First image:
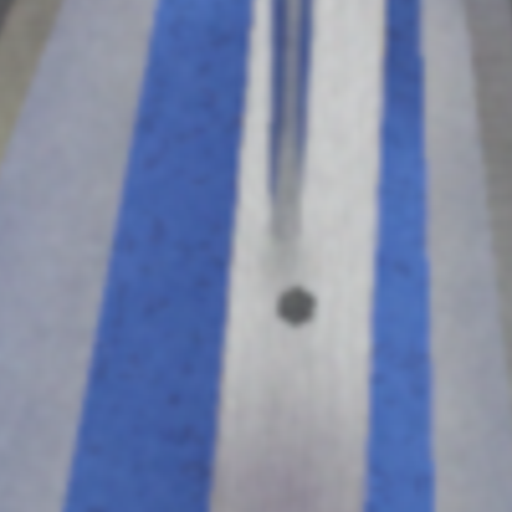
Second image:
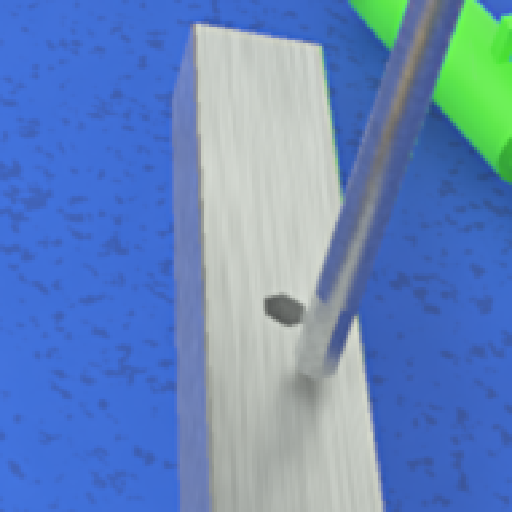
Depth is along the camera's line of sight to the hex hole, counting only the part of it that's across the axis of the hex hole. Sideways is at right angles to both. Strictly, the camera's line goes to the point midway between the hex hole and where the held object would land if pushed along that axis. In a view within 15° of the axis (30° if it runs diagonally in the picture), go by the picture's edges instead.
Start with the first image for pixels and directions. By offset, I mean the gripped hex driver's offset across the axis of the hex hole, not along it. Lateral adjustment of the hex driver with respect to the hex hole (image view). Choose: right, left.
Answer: Right
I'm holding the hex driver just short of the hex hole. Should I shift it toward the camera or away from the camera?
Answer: I should shift it toward the camera.
